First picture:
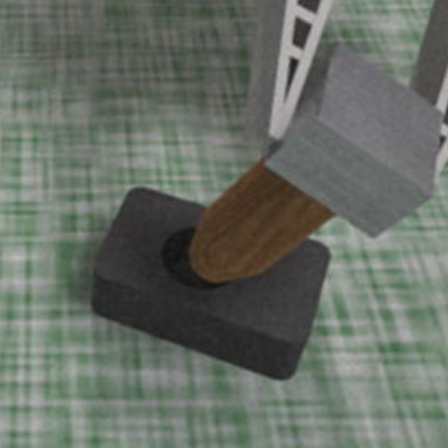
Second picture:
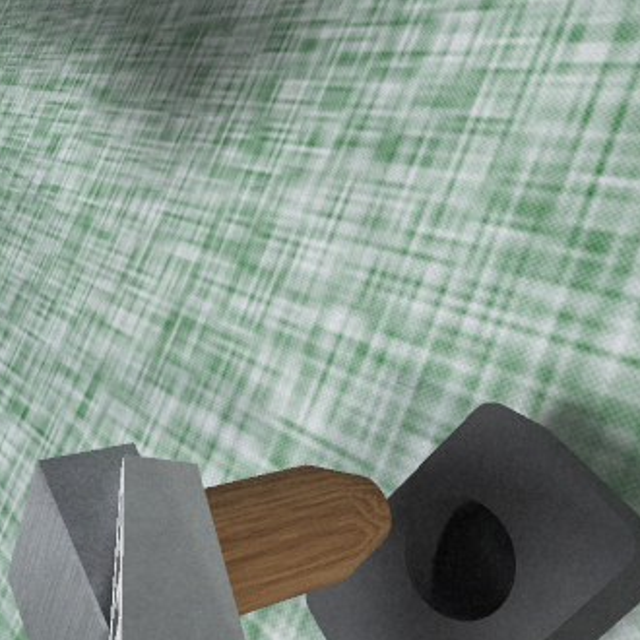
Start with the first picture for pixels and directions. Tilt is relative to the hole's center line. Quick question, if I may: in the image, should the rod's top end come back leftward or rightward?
It should come back 25° leftward.
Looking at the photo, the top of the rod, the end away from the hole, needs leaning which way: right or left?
left
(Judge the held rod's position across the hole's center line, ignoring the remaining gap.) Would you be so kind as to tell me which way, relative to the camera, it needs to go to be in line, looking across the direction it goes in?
Away from the camera
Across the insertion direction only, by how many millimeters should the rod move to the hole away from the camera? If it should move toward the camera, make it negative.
+12 mm
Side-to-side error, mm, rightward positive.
2 mm
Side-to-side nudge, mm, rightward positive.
-2 mm
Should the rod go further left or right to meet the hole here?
left
